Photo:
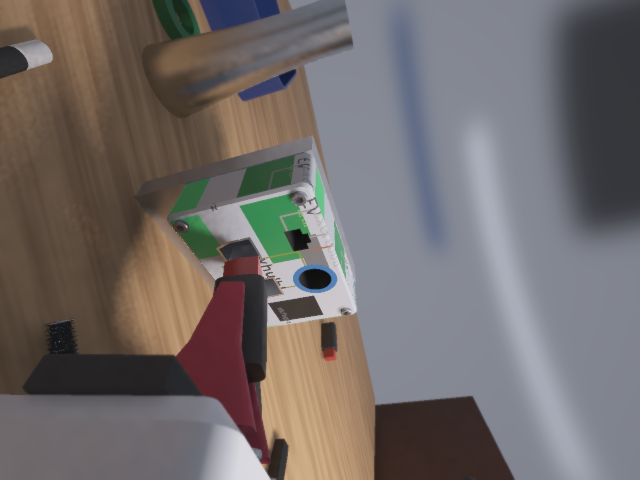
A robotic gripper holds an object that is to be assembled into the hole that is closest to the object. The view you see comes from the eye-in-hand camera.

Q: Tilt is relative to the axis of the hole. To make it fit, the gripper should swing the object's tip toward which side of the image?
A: Right
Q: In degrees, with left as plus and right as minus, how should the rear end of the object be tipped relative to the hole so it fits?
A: +7°
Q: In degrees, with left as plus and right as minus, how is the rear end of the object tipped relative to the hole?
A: -7°
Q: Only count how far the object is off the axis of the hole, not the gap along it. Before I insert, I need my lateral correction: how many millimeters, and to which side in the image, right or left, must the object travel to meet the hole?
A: 3.4 mm, left
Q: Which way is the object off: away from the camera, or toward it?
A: away
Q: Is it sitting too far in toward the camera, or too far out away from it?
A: Too far out away from it
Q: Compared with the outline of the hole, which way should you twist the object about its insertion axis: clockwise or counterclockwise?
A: Twist it counterclockwise.
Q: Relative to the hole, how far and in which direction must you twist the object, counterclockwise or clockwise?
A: Twist it 15° counterclockwise.
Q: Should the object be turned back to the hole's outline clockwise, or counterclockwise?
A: counterclockwise
